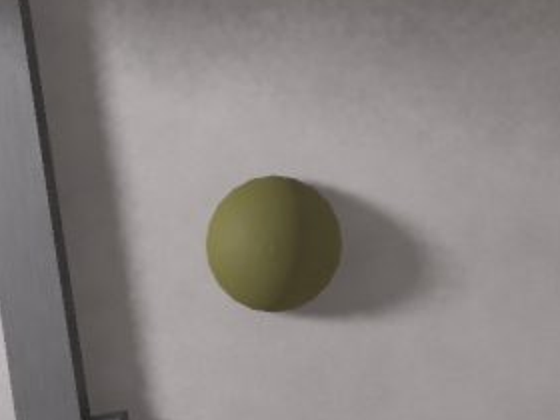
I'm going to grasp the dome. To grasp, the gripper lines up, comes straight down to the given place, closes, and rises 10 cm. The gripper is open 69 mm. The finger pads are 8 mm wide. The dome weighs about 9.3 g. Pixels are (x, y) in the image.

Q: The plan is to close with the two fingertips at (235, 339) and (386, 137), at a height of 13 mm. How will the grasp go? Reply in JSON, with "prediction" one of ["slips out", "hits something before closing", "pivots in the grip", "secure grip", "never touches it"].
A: {"prediction": "slips out"}
